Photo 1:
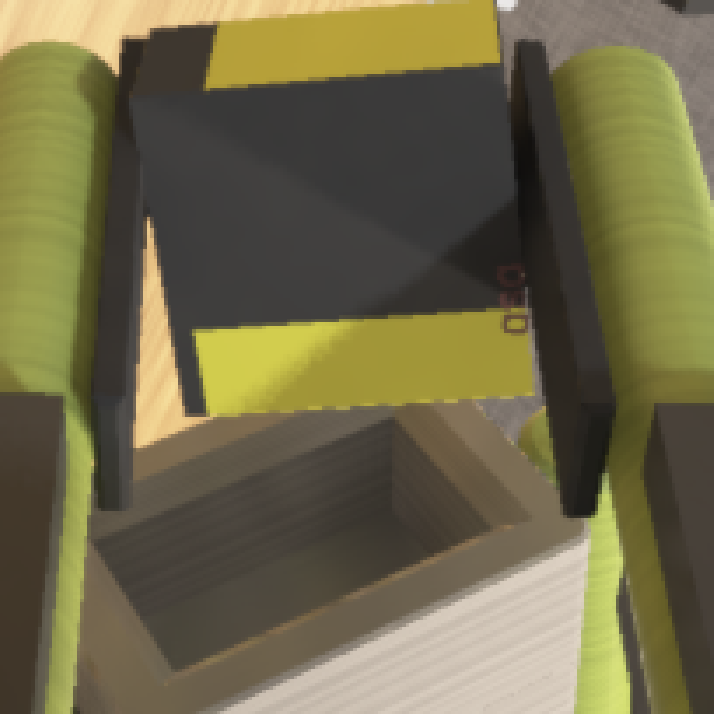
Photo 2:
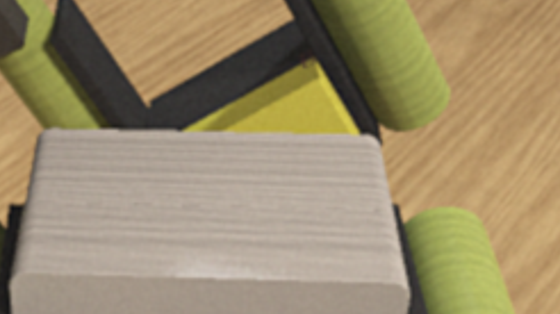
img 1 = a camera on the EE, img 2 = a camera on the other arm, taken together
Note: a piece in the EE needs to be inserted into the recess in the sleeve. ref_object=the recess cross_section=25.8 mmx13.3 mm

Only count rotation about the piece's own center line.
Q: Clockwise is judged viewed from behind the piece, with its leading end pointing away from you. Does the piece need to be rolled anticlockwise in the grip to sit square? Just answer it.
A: Yes
